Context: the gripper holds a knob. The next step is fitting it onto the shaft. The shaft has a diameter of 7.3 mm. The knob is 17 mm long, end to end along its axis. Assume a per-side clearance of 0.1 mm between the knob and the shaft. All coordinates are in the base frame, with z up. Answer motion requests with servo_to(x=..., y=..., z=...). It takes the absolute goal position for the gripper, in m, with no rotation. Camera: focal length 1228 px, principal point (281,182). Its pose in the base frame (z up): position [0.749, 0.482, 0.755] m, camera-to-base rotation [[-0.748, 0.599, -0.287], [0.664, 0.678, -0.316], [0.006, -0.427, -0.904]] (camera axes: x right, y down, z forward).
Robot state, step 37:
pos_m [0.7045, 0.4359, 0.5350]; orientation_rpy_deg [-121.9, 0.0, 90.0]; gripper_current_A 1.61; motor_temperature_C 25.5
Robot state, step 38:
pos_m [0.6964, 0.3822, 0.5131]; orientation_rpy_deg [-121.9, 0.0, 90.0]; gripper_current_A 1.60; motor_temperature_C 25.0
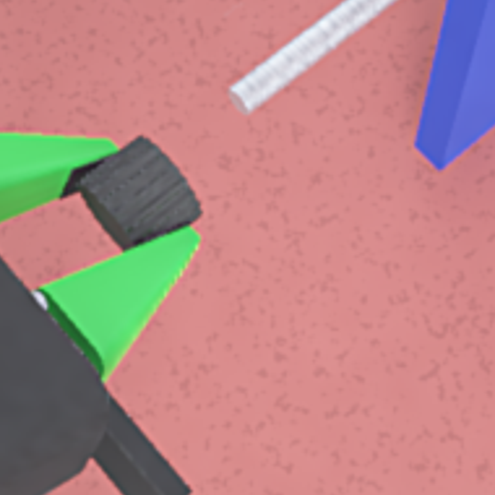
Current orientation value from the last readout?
[-121.9, 0.0, 90.0]
